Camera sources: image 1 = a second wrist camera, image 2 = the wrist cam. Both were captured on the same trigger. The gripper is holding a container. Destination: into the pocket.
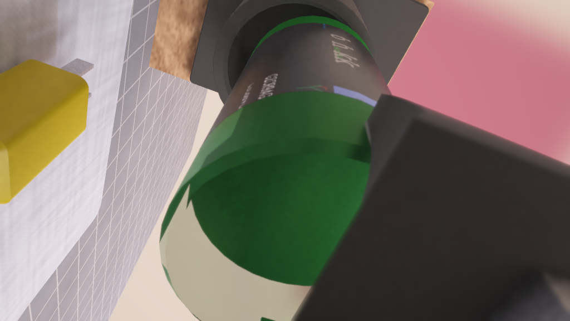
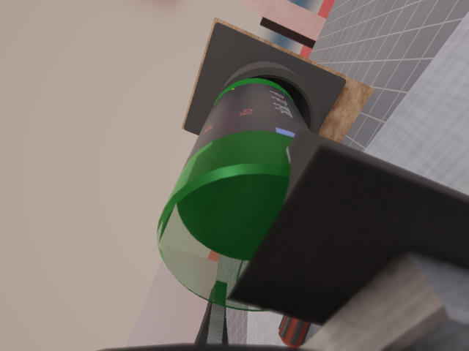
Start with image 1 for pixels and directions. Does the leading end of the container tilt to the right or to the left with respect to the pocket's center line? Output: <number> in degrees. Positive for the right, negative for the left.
0
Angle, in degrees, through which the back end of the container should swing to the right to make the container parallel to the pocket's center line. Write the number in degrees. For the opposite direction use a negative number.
0
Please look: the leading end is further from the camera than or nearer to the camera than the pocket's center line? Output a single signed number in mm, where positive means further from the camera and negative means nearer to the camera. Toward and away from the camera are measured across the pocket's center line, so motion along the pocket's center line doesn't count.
+2.1
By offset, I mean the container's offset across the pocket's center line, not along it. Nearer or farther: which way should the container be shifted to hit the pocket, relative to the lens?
Nearer
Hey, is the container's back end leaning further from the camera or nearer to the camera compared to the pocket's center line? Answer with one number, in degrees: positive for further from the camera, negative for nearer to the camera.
-3
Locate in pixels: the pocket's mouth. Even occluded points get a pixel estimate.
[293, 76]
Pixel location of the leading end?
[310, 82]
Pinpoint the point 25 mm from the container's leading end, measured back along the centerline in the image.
[310, 100]
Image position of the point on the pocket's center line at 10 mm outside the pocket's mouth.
[292, 83]
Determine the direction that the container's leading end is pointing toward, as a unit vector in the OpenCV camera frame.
[0.06, -0.51, 0.86]
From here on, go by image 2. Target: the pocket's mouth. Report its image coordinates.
[264, 125]
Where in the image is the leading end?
[253, 123]
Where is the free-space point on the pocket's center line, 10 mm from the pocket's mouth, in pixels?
[265, 129]
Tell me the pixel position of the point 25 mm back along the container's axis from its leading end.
[253, 135]
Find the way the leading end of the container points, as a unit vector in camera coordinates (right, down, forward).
[0.06, -0.51, 0.86]
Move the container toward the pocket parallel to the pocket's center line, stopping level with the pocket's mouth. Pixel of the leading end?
[253, 122]
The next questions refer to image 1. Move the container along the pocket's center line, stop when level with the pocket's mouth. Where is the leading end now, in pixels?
[310, 81]
